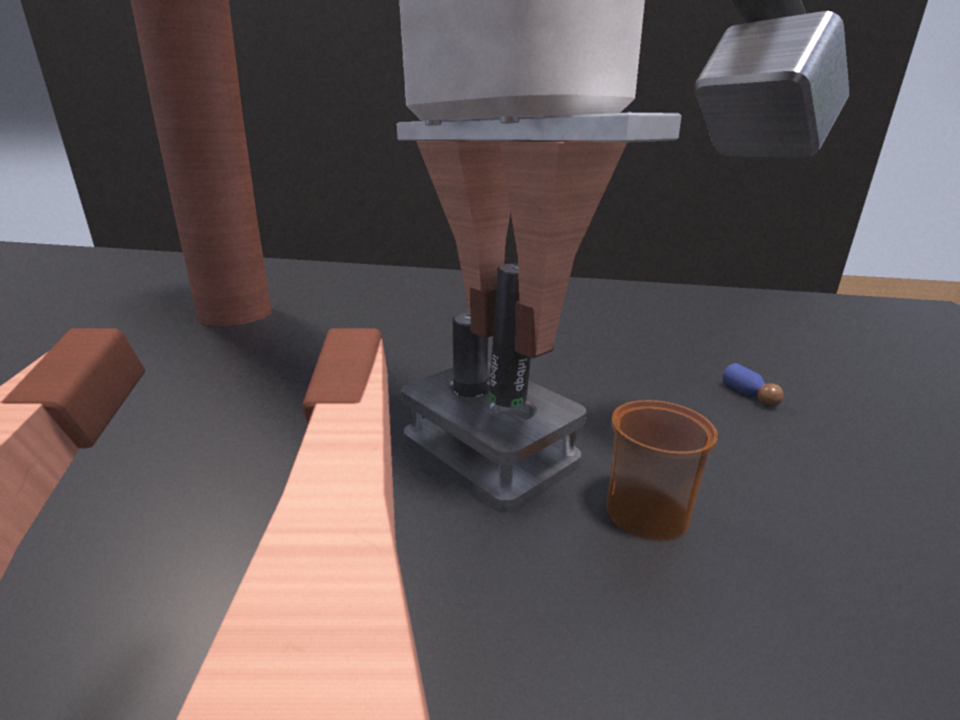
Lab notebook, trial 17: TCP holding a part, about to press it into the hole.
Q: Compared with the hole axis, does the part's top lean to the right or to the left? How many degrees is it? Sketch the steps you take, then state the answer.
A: Bottom at x=507, y=398
30 mm back along its center line: x=513, y=324
If it were straight, that would be at x=510, y=324
The difference has a component of 3.2 px to the right
At about 2.84 px/mm, that's 3.2 / 2.84 = 1.1 mm
Its top leans asin(1.1 / 30) = 2° that way, so its bottom points to the left
So: 2 deg right
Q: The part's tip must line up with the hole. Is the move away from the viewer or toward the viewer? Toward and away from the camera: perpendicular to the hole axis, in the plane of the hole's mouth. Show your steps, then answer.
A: Bottom at x=507, y=398, hole at x=513, y=409
Gap along the axis ≈ 5.3 mm
Pushed straight in, it lands at x=507, y=411
Its miss has a component of 2.3 px toward the viewer
Scale that way ≈ 1.3 px/mm
Offset = 2.3 / 1.3 = 1.8 mm
So: away
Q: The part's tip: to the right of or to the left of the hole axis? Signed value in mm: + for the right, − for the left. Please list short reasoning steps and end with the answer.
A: Bottom at x=507, y=398, hole at x=513, y=409
Gap along the axis ≈ 5.3 mm
Pushed straight in, it lands at x=507, y=411
Its miss has a component of 5.8 px to the left
Scale that way ≈ 2.62 px/mm
Offset = 5.8 / 2.62 = 2.2 mm
So: -2.2
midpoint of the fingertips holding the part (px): x=510, y=341
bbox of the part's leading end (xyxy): [488, 389, 526, 408]
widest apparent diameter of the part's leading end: 38 px
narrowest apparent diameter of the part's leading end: 18 px
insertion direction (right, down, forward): [-0.01, 0.91, 0.41]
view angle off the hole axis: 60 deg
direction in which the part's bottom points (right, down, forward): [-0.05, 0.91, 0.41]
